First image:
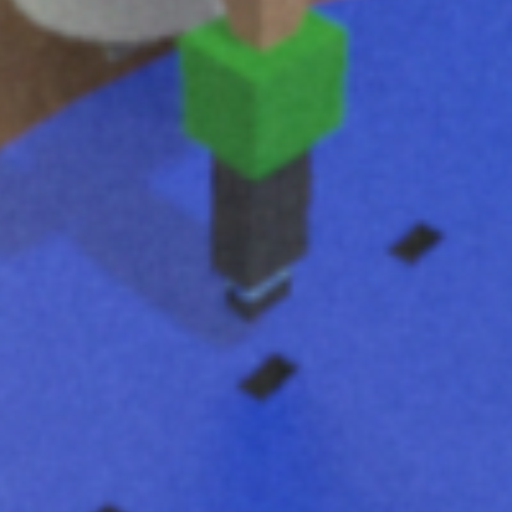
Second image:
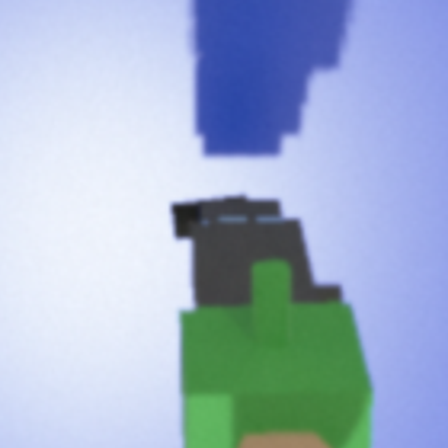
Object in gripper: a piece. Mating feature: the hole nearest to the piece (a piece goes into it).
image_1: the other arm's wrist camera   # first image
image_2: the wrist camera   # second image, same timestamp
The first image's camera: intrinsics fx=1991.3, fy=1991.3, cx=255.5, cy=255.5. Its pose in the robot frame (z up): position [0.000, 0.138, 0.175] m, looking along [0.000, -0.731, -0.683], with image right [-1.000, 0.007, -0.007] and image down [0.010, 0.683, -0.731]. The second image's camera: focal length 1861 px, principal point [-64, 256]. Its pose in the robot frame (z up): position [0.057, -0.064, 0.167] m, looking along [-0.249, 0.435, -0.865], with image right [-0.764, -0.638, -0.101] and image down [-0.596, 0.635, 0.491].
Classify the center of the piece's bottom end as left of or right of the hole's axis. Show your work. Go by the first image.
Tip at [258, 301], hole at [268, 377]
Gap along the axis ≈ 7.2 mm
Pushed straight in, it lands at [258, 348]
Its miss has a component of 9.5 px left
Scale that way ≈ 9.26 px/mm
Offset = 9.5 / 9.26 = 1.0 mm
=> Left
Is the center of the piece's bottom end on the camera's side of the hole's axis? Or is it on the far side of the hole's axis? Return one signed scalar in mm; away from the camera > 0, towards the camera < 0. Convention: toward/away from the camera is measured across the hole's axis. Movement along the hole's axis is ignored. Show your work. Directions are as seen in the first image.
The first image: tip at [258, 301], hole at [268, 377]
The second image: tip at [239, 218], hole at [210, 217]
Let g be the gap along the axis, d the offset away from the first image's camera, and s the offset to the right in the first image
s ≈ -1.0 mm
In the first image it looks 8.0 mm out along the axis: 0.69 g + 0.73 d = 8.0
In the second image it looks 0.2 mm out along the axis: 0.47 g - 0.6 d + 0.64 s = 0.2
Solving: g = 7.1 mm, d = 4.2 mm
=> 4.2
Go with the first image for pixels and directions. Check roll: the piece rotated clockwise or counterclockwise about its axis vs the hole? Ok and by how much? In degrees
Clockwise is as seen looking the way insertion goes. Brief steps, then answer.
Across its tip, its midline runs from [246, 293] to [270, 310]
Matched to the hole, that would run from [244, 293] to [272, 309]
So it's rolled about 6° clockwise
=> Clockwise, 6 degrees
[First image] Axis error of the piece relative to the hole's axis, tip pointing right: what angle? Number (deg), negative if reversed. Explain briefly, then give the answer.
Tip at [258, 301]
30 mm back along its center line: [264, 72]
If it were straight, that would be at [256, 78]
The difference has a component of 7.5 px right
At about 10.39 px/mm, that's 7.5 / 10.39 = 0.7 mm
Its tail end leans asin(0.7 / 30) = 1° that way, so its tip points left
=> -1
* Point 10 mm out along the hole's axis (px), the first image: [268, 310]
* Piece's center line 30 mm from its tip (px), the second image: [273, 418]
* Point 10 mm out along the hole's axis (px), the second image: [213, 273]
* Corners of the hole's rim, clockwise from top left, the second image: [168, 202], [247, 193], [252, 232], [174, 241]
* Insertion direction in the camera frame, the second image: [0.10, -0.49, 0.87]
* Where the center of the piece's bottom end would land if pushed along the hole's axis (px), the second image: [236, 179]
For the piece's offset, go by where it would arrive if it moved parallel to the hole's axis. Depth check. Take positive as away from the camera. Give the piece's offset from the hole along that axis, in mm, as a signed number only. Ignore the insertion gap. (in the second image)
-3.6
